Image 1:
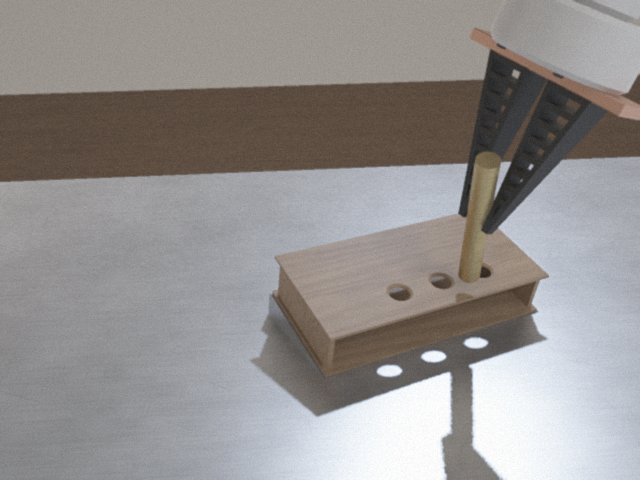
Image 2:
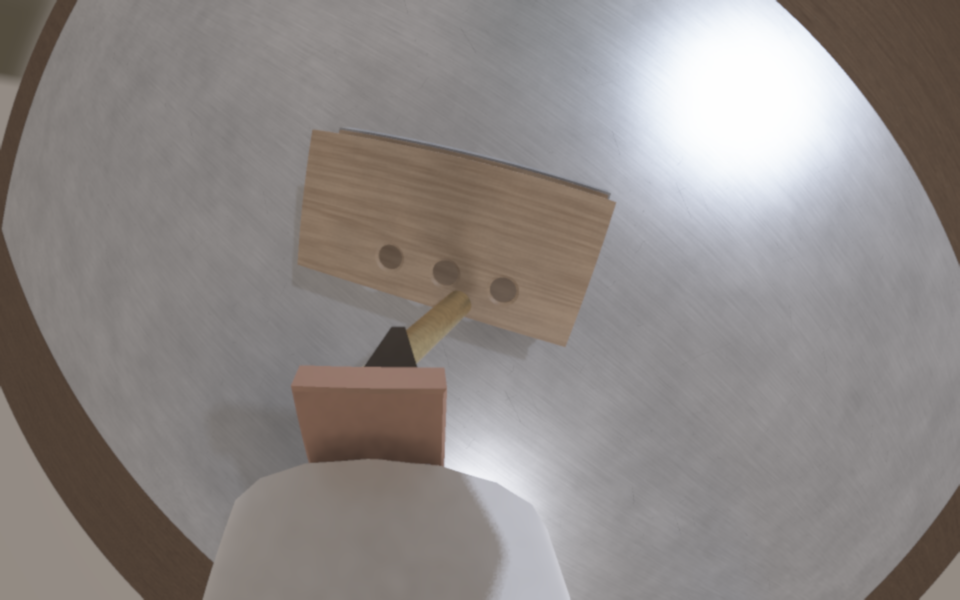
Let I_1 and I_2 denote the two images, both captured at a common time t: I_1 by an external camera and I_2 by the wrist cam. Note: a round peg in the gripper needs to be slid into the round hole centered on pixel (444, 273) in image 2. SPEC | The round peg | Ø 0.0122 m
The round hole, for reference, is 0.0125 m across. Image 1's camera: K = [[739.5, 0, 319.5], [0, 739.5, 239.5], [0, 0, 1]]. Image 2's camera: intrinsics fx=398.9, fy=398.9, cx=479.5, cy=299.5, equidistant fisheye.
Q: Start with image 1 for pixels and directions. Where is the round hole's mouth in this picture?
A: (441,280)
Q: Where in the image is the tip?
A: (468,274)
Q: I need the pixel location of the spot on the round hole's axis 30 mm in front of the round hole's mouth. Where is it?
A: (451,239)
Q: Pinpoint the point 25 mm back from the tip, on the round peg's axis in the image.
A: (473,245)
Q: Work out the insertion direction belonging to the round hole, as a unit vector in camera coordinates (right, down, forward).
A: [-0.09, 0.79, 0.60]
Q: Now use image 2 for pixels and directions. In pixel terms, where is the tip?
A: (459,303)
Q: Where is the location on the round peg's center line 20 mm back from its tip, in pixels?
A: (437,322)
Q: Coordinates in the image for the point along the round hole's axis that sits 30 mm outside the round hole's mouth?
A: (424,296)
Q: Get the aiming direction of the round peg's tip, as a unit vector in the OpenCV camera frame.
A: [0.40, -0.40, 0.82]
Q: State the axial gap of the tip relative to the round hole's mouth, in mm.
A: 8
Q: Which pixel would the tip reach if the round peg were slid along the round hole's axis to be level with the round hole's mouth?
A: (463,296)
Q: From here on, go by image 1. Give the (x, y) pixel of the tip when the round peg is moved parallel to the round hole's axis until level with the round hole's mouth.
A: (465,285)
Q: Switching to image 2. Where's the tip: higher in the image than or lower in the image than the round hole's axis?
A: lower
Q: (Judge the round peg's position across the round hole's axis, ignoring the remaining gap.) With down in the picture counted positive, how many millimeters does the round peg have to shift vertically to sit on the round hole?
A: -11 mm
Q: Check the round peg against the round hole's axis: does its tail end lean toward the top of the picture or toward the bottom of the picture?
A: down
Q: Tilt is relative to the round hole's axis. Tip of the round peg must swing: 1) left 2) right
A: 1
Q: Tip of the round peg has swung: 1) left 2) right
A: 2
